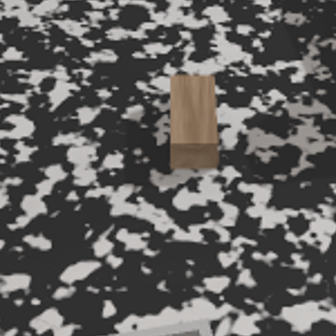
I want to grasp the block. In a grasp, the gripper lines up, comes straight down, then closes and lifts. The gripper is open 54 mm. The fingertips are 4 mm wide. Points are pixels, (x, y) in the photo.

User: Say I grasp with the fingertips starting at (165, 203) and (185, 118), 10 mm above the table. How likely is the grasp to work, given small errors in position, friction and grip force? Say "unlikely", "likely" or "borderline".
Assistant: unlikely
